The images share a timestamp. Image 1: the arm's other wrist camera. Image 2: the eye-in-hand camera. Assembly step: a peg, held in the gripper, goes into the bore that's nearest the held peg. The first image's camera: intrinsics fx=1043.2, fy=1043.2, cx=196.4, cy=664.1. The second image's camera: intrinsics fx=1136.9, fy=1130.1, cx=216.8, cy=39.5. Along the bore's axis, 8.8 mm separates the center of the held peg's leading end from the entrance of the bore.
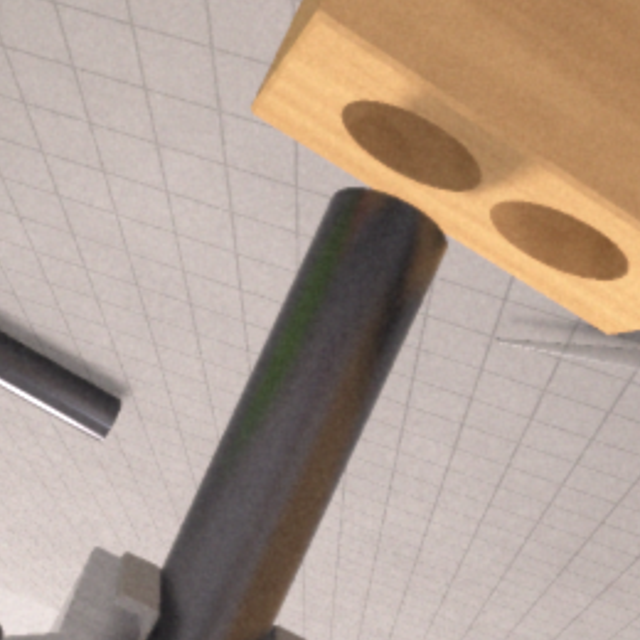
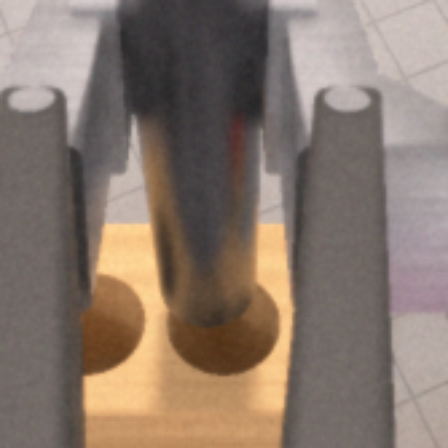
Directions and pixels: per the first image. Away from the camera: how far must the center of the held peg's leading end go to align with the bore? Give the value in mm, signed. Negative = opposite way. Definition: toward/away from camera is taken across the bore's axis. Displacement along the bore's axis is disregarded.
-4.1
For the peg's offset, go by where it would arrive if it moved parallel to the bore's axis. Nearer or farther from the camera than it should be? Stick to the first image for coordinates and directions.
farther
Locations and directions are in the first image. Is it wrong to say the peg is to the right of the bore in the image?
No
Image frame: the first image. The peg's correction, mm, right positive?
-2.1 mm
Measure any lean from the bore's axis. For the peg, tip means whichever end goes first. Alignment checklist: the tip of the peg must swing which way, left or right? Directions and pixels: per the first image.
right
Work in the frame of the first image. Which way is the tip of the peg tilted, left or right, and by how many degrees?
Left, 2.3 degrees
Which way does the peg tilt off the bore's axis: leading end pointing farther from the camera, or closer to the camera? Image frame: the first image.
Farther
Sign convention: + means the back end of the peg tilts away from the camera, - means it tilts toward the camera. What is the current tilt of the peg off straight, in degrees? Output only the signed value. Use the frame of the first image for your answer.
-6.7
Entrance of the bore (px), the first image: (410, 148)
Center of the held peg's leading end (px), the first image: (388, 225)
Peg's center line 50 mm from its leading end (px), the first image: (238, 550)
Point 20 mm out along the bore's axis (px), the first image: (340, 286)
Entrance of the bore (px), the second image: (223, 322)
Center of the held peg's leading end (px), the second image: (207, 280)
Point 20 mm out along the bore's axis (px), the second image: (224, 265)
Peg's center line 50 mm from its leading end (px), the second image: (200, 141)
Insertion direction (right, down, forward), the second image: [0.00, 0.68, 0.74]
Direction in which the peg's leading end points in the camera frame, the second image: [0.02, 0.58, 0.81]
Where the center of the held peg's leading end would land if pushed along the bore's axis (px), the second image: (208, 305)
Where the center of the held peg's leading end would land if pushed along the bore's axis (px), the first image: (419, 165)
